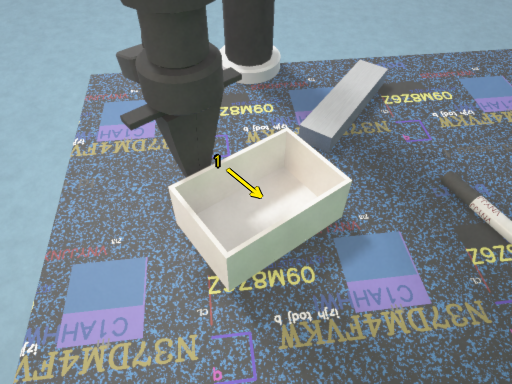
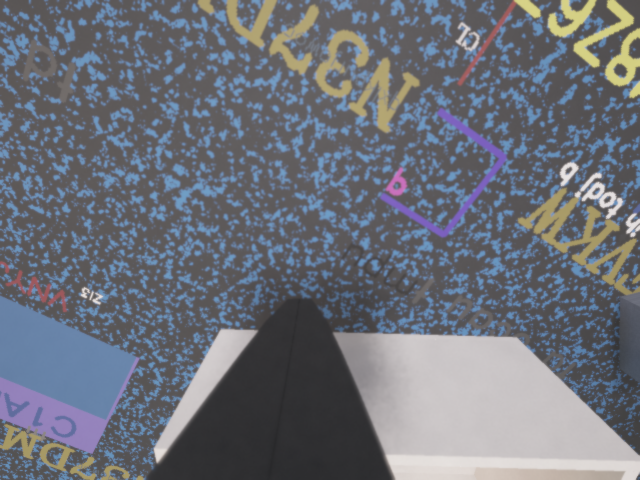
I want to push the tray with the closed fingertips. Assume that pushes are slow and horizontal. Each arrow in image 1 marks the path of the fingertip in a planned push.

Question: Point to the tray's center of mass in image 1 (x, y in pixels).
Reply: (260, 207)
